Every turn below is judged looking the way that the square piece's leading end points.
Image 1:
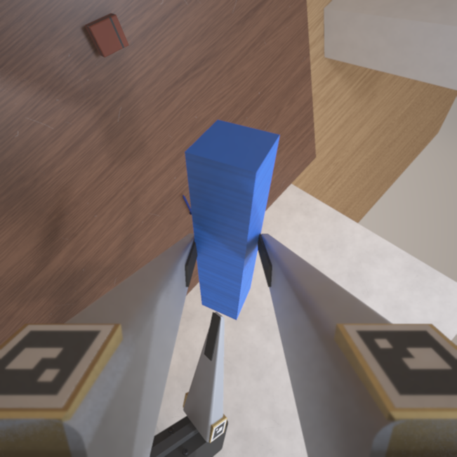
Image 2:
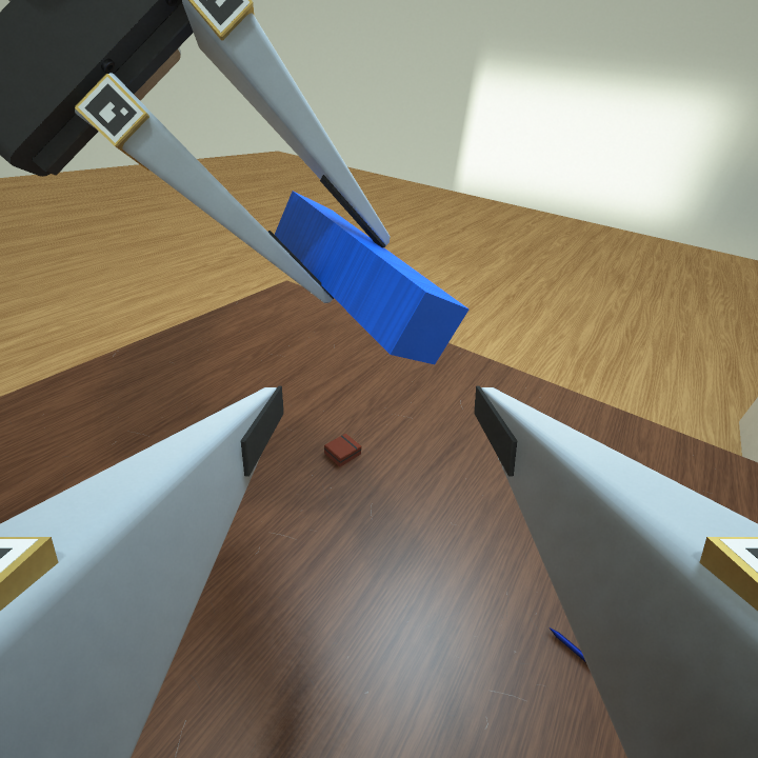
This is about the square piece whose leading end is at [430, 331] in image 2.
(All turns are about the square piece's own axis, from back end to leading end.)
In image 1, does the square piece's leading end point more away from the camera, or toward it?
away
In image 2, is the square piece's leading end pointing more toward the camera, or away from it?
toward
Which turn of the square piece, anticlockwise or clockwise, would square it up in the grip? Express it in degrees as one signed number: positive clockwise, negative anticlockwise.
-24
